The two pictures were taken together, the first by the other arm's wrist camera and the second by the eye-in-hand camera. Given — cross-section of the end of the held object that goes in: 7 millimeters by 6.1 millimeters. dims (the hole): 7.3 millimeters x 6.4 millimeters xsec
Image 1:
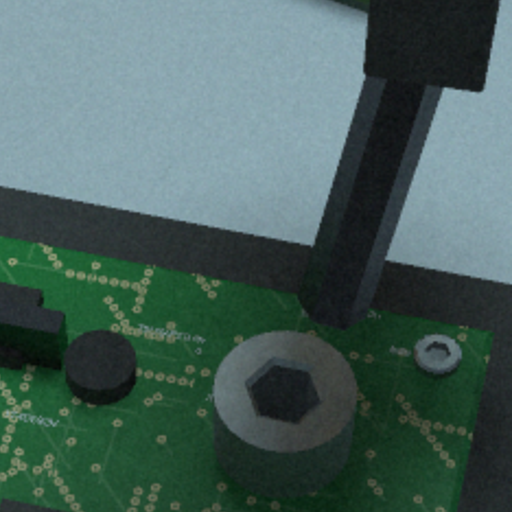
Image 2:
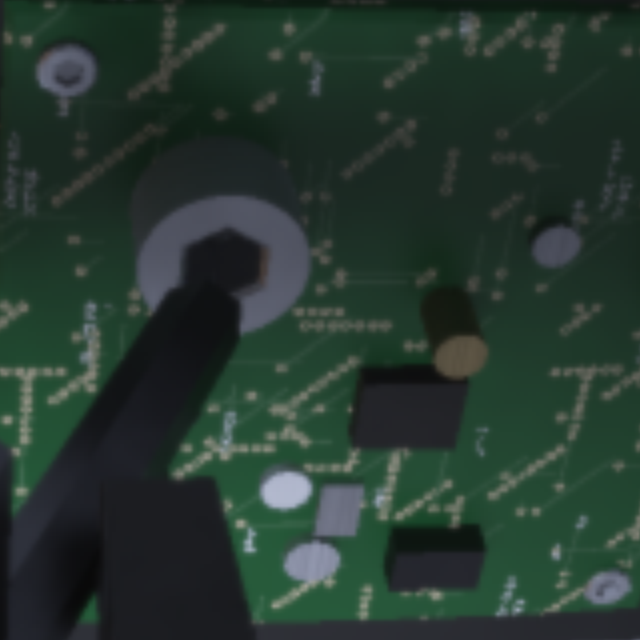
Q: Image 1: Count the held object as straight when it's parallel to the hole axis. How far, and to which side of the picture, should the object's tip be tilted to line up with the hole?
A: 11° to the right
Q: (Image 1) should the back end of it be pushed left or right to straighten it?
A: left
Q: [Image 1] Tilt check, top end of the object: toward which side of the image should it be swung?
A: Left
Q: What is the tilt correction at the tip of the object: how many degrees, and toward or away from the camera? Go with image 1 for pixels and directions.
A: 20° away from the camera
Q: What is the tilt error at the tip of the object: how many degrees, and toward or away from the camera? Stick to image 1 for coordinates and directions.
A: 20° toward the camera
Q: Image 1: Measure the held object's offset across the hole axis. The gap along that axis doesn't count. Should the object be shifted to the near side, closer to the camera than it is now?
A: Yes
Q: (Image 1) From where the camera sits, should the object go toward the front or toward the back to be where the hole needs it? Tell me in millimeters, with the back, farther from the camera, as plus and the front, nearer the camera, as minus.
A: -2.4 mm
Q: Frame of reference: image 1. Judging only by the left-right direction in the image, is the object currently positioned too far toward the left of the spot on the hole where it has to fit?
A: No
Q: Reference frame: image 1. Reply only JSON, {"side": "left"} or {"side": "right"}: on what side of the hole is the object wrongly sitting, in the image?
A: {"side": "right"}
